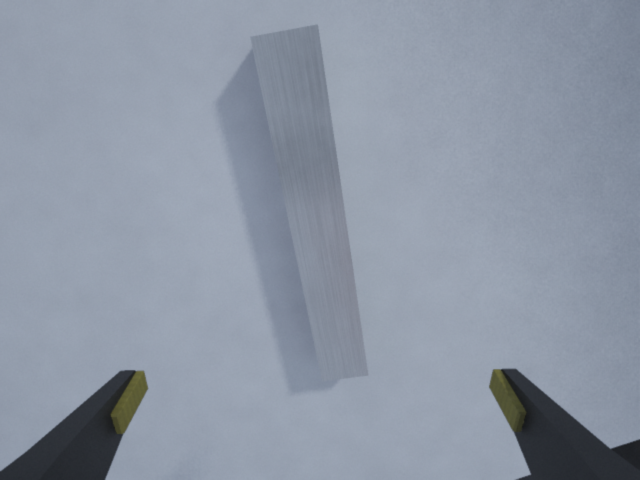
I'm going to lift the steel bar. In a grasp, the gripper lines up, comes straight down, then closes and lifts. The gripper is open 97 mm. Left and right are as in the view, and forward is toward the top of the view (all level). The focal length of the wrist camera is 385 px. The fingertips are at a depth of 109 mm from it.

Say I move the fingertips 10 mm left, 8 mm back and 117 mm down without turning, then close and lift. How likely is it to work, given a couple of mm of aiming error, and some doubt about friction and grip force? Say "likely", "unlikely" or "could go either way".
likely

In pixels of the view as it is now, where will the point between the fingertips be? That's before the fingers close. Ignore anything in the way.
(300, 238)

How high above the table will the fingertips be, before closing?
12 mm

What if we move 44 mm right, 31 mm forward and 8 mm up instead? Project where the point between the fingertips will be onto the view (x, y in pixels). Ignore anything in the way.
(508, 300)

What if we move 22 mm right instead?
(396, 377)
